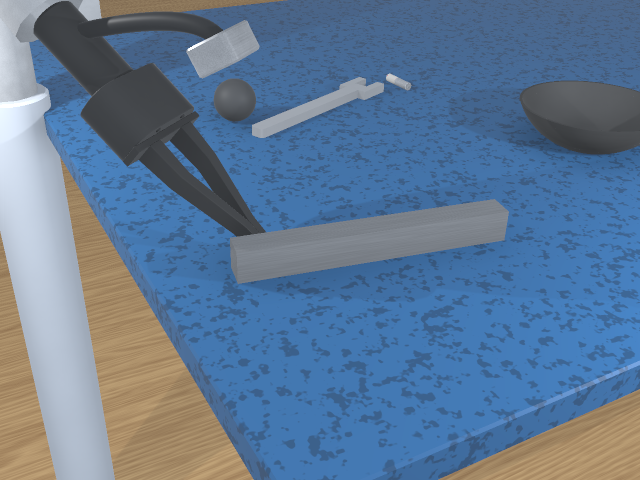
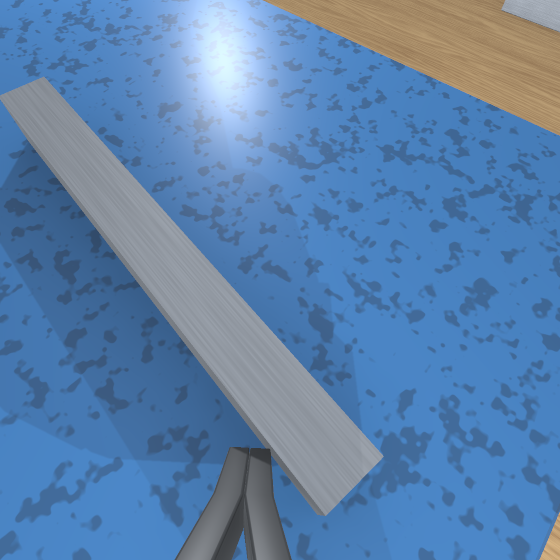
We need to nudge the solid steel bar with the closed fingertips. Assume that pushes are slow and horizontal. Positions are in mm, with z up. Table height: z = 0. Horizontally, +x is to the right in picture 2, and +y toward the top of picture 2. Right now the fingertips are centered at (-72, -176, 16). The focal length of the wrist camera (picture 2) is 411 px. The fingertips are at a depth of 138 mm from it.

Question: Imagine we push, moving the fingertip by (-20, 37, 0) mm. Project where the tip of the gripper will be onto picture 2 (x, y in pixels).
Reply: (201, 359)

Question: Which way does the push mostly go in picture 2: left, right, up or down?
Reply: up

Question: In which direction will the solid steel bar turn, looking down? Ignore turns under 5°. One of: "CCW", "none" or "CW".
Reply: none
